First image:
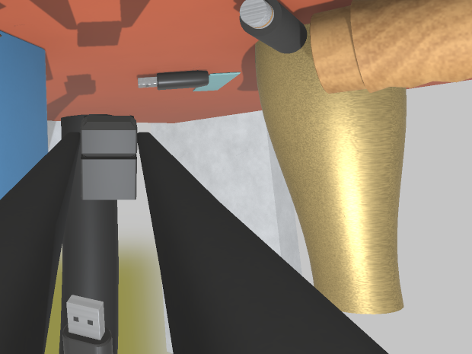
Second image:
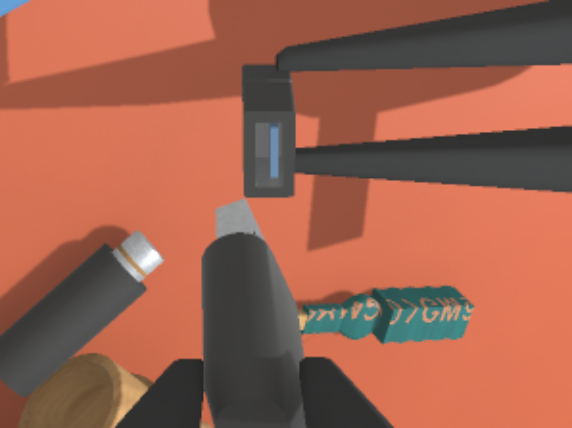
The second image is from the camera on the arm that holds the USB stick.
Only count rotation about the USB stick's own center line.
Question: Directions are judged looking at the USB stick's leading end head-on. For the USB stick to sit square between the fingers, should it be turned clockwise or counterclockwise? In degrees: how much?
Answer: counterclockwise, 21°
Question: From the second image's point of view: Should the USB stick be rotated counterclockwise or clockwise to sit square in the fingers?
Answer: clockwise
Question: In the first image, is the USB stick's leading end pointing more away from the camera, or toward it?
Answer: toward
